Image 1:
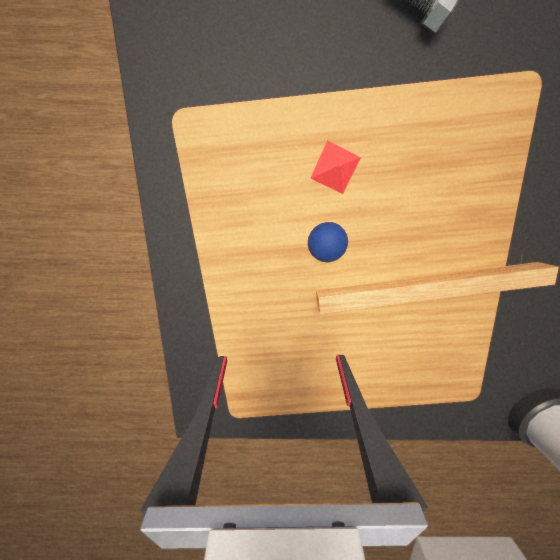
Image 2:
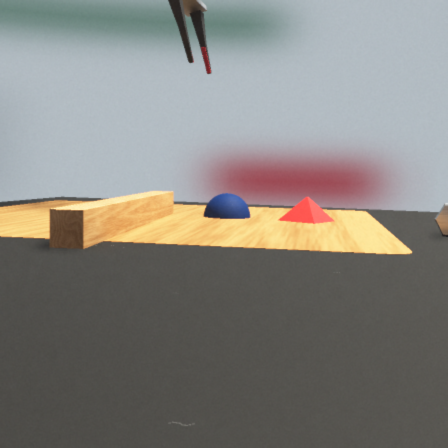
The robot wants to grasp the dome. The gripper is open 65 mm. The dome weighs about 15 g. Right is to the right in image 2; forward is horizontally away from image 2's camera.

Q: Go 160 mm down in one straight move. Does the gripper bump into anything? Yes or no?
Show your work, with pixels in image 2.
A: Path of the gripper's tip: (200, 68) to (197, 221)
Height above the table: 150 mm to -11 mm
After 150 mm, a finger hits the table at (187, 213).
Answer: Yes
